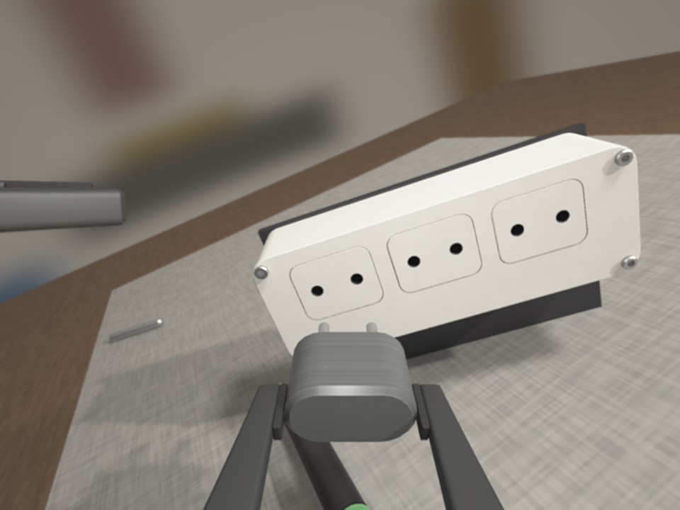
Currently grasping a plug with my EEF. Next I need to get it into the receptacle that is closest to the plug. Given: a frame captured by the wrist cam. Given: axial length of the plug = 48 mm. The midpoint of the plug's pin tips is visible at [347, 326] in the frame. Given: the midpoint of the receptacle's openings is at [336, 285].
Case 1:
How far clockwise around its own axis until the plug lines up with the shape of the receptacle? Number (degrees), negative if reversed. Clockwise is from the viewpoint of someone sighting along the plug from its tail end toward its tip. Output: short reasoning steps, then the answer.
Across its tip, its midline runs from [319, 326] to [376, 326]
Matched to the receptacle, that would run from [320, 333] to [375, 318]
So it's rolled about 19° clockwise
=> -19

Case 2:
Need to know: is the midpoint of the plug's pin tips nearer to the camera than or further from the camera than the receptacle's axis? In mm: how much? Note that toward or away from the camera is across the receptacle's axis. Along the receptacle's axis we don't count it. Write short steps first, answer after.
Tip at [347, 326], receptacle at [336, 285]
Gap along the axis ≈ 25.0 mm
Pushed straight in, it lands at [346, 294]
Its miss has a component of 10.0 px further from the camera
Scale that way ≈ 1.92 px/mm
Offset = 10.0 / 1.92 = 5.2 mm
=> Further, 5.2 mm
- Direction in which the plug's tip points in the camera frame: [0.00, -0.41, 0.91]
